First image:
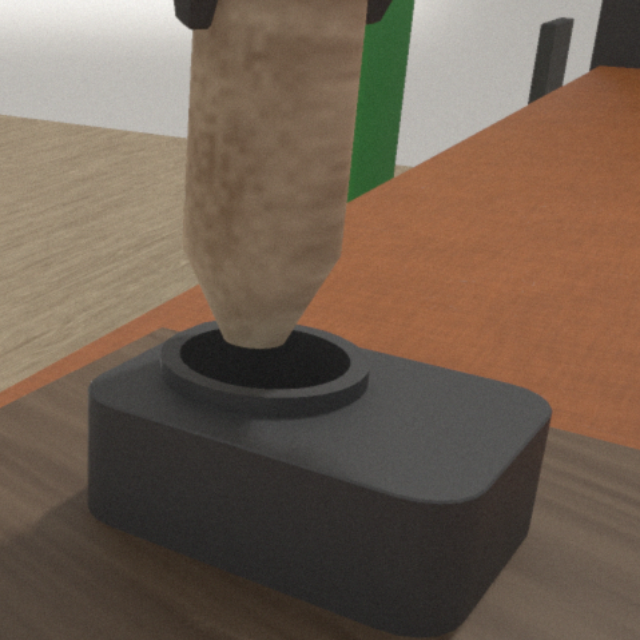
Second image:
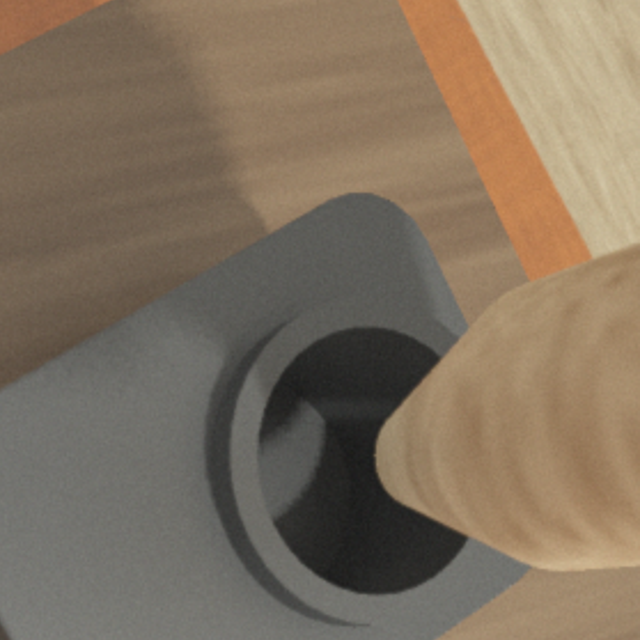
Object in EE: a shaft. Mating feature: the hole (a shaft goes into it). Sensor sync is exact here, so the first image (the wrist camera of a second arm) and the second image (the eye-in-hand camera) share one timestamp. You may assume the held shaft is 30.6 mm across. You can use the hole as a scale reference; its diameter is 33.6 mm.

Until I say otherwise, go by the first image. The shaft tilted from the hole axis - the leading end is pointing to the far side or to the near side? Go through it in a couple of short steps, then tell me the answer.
If it were straight, the shaft would be seen about 69° from end-on
It's seen about 72° from end-on
Its tail end leans 72 - 69 = 3° to the far side, so its leading end points to the near side
=> near side
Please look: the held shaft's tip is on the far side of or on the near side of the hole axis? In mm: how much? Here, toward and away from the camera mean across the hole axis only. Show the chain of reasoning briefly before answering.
The first image: leading end at (254, 338), hole at (264, 355)
The second image: leading end at (416, 456), hole at (375, 461)
Let g be the gap along the axis, d the offset away from the first image's camera, and s the offset to the right in the first image
s ≈ -2.2 mm
In the first image it looks 3.3 mm out along the axis: 0.93 g + 0.37 d = 3.3
In the second image it looks 0.8 mm across the axis (down is positive): 0.73 d + 0.69 s = 0.8
Solving: g = 2.3 mm, d = 3.2 mm
=> 3.2 mm to the far side
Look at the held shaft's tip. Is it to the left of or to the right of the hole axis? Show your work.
Leading end at (254, 338), hole at (264, 355)
Gap along the axis ≈ 2.3 mm
Pushed straight in, it lands at (253, 349)
Its miss has a component of 11.3 px left
Scale that way ≈ 5.06 px/mm
Offset = 11.3 / 5.06 = 2.2 mm
=> left
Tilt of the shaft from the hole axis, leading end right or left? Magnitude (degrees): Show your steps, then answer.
Leading end at (254, 338)
50 mm back along its center line: (273, 79)
If it were straight, that would be at (272, 80)
The difference has a component of 1.2 px right
At about 5.54 px/mm, that's 1.2 / 5.54 = 0.2 mm
Its tail end leans asin(0.2 / 50) = 0° that way
=> 0 degrees
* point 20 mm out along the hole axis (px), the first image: (271, 258)
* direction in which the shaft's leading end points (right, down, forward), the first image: [-0.02, 0.93, 0.37]
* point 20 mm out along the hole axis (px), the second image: (522, 422)
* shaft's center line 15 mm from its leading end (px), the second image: (532, 432)
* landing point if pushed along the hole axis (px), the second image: (401, 460)
